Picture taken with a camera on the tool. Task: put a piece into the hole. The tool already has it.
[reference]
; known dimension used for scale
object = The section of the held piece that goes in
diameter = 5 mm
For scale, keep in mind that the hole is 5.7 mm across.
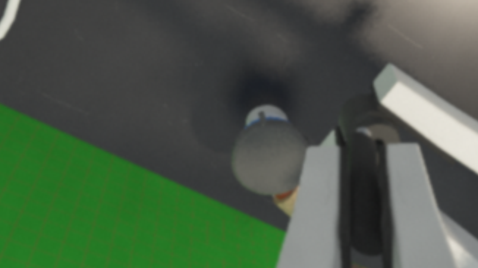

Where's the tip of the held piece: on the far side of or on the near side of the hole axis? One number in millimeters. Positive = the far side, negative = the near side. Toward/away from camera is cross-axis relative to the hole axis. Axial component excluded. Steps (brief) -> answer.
Tip at (362, 133), hole at (376, 146)
Gap along the axis ≈ 1.2 mm
Pushed straight in, it lands at (361, 132)
Its miss has a component of 18.8 px to the near side
Scale that way ≈ 2.57 px/mm
Offset = 18.8 / 2.57 = 7.3 mm
Answer: -7.3
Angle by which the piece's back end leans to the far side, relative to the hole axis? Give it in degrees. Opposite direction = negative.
+1
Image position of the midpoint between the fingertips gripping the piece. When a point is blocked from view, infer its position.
(364, 176)
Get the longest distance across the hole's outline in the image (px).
17 px
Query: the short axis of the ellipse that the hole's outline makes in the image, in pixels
14 px
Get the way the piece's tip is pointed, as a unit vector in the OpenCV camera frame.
[-0.04, -0.60, 0.80]
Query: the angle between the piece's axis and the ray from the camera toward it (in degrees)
33°
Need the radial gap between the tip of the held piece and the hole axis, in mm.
7.8 mm
